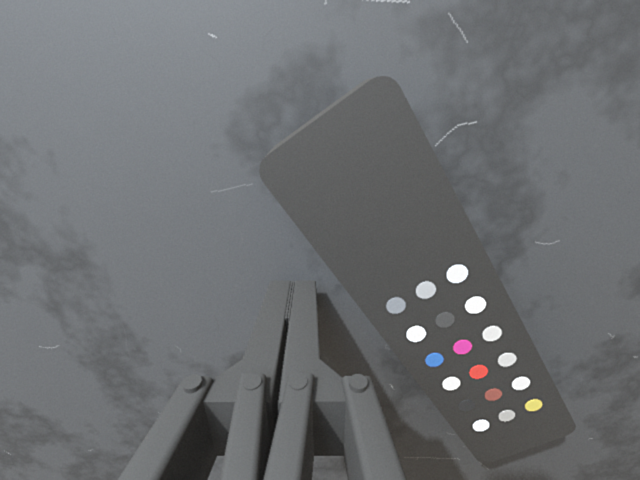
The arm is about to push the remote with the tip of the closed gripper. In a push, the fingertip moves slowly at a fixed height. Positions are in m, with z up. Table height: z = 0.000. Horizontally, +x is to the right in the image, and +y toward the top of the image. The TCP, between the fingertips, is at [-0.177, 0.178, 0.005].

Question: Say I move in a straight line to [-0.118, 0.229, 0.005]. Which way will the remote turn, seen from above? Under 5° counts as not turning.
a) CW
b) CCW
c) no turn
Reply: a

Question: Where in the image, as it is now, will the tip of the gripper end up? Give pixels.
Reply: [459, 184]

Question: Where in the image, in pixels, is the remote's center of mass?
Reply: [440, 311]
